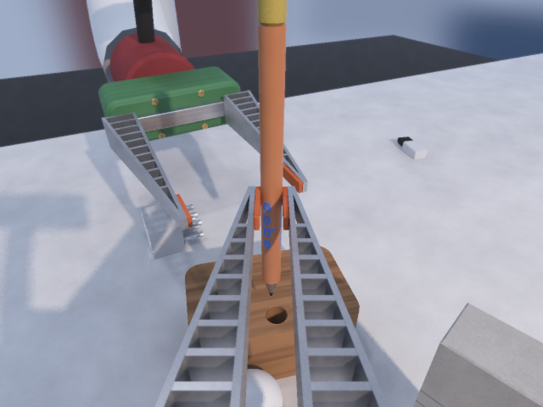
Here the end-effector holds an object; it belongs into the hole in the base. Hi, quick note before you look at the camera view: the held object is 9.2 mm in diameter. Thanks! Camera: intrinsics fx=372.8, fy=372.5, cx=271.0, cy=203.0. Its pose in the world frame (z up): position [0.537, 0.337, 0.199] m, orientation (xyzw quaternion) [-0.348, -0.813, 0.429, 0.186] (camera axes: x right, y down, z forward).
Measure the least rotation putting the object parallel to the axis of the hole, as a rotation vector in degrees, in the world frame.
[0, 0, 0]

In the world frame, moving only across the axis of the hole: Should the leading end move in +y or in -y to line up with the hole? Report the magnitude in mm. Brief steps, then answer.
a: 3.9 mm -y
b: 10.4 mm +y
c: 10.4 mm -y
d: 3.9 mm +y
Move right ≈ 2.8 mm, along [-0.68, 0.73, 0.00]
Move away from the camera ≈ -2.8 mm, along [-0.73, -0.68, 0.00]
y: 2.8 × 0.73 + -2.8 × -0.68 = 3.9 mm
So: d

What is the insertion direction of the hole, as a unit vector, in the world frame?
[0.00, 0.00, -1.00]

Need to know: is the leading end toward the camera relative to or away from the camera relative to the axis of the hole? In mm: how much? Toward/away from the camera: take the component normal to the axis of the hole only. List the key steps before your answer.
Leading end at (271, 295), hole at (276, 314)
Gap along the axis ≈ 11.6 mm
Pushed straight in, it lands at (271, 310)
Its miss has a component of 4.2 px away from the camera
Scale that way ≈ 1.52 px/mm
Offset = 4.2 / 1.52 = 2.8 mm
So: Away, 2.8 mm
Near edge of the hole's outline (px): (276, 323)
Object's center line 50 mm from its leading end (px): (271, 217)
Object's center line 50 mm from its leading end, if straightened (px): (271, 217)
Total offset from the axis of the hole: 4.0 mm
